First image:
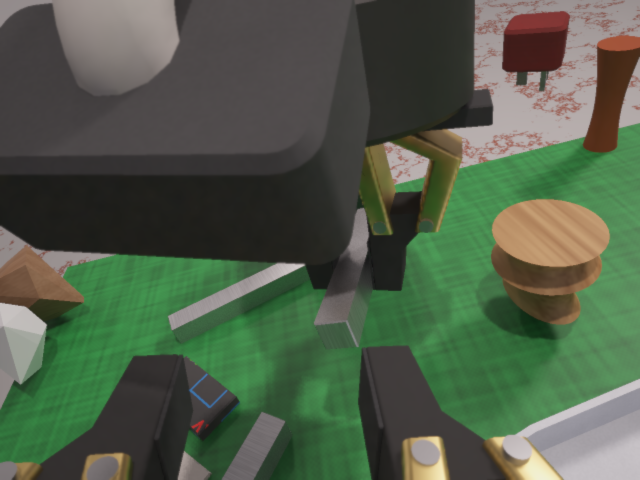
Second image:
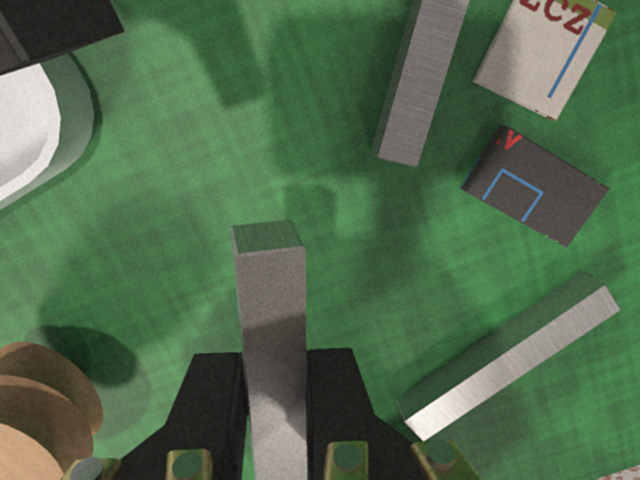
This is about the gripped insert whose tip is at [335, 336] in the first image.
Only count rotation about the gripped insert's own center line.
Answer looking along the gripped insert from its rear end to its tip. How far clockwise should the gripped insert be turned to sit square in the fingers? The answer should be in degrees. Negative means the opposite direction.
-11.0
